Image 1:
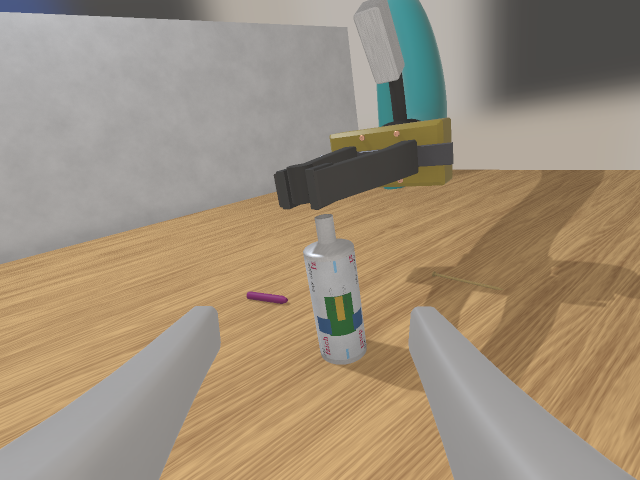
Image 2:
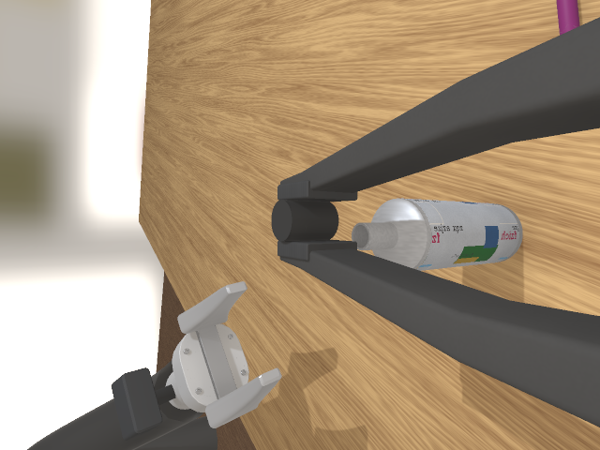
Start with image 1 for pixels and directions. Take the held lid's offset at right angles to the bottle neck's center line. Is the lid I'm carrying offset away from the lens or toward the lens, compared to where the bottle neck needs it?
It's offset toward the lens.
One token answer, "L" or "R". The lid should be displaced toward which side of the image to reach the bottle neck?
R
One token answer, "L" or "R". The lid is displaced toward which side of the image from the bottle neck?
L
